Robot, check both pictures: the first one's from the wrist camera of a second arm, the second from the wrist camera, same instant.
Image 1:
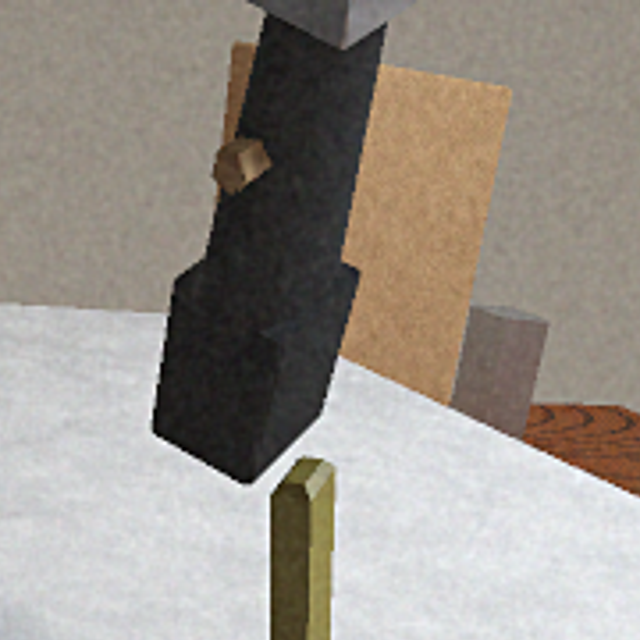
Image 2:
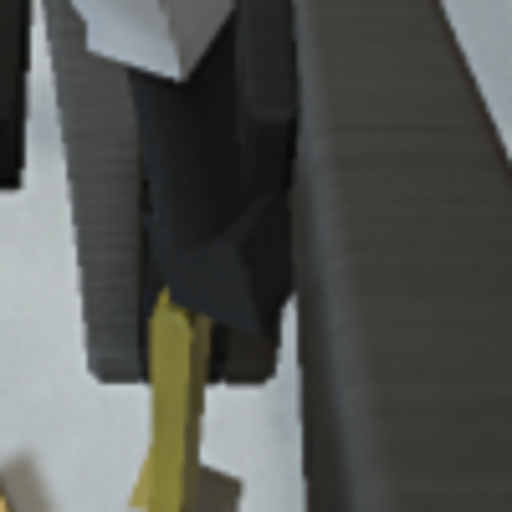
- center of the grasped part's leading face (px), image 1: (237, 424)
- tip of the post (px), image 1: (304, 470)
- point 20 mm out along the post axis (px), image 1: (310, 157)
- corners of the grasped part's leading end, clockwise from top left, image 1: (146, 433), (228, 363), (323, 416), (247, 491)
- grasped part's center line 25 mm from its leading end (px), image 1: (323, 37)
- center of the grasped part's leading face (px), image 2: (251, 263)
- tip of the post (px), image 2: (184, 286)
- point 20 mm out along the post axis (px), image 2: (191, 167)
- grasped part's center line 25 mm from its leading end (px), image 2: (185, 26)
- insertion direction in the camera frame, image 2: [0.01, 0.56, 0.83]
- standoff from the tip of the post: 0.003 m
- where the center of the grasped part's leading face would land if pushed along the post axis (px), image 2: (249, 282)
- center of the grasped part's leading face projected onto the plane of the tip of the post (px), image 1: (238, 472)

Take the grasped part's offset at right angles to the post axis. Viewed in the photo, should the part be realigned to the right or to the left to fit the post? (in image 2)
Left

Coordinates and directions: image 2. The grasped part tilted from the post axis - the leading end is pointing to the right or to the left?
right

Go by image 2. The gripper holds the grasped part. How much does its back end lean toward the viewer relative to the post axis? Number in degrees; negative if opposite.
-11.7

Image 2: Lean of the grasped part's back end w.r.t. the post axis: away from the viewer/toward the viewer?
away

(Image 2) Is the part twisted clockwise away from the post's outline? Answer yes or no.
Yes

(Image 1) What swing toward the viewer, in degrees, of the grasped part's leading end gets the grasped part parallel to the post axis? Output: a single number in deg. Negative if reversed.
13.0

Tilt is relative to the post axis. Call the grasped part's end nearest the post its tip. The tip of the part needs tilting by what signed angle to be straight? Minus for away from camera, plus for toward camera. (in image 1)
+13.0°
